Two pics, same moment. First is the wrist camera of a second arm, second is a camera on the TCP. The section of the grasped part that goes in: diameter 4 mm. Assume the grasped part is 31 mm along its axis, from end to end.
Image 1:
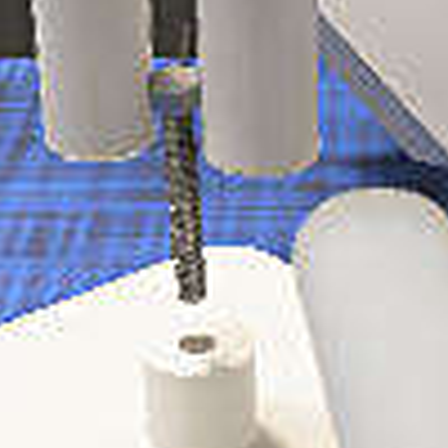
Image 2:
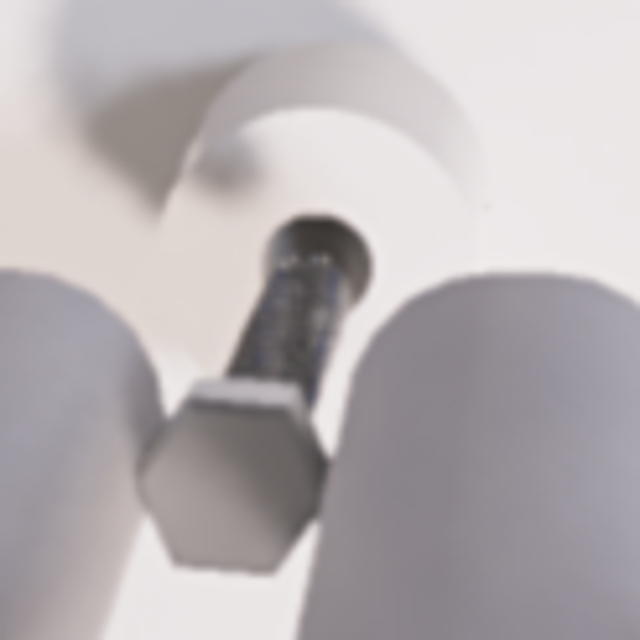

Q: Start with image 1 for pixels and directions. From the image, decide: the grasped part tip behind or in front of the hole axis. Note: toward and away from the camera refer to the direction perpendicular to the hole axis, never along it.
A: In front
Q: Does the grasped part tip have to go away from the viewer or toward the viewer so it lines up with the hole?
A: Away
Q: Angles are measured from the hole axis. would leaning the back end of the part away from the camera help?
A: yes
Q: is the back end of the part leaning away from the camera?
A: no
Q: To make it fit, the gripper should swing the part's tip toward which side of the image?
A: Left
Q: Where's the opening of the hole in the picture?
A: [197, 343]
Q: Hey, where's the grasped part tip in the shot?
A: [192, 296]
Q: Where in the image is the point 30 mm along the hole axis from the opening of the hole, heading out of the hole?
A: [187, 126]
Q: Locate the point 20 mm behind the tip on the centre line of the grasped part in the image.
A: [181, 157]
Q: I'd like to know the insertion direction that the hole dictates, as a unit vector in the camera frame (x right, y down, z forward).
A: [0.05, 0.92, 0.39]
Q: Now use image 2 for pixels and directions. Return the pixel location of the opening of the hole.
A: [317, 267]
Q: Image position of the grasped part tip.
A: [306, 299]
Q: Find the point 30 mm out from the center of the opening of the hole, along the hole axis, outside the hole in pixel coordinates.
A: [253, 509]
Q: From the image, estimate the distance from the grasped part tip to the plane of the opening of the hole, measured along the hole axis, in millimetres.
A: 7.2 mm
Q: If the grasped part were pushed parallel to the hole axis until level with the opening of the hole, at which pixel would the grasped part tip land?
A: [319, 250]
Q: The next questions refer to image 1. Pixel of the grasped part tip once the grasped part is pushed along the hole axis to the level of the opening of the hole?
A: [194, 346]
